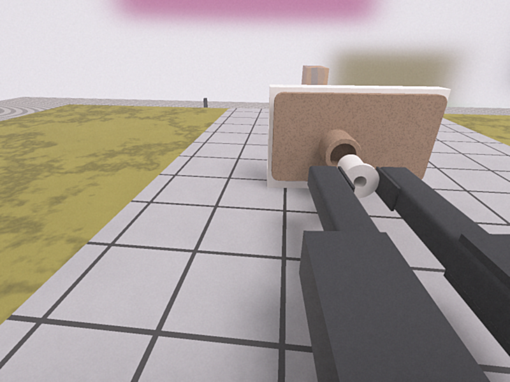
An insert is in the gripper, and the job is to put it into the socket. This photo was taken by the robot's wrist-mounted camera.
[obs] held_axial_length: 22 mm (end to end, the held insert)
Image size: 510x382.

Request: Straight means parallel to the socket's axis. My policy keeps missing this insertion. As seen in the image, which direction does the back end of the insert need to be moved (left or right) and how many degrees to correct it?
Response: Right, 4 degrees
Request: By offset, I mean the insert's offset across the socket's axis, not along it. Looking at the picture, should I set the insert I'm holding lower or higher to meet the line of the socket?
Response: higher
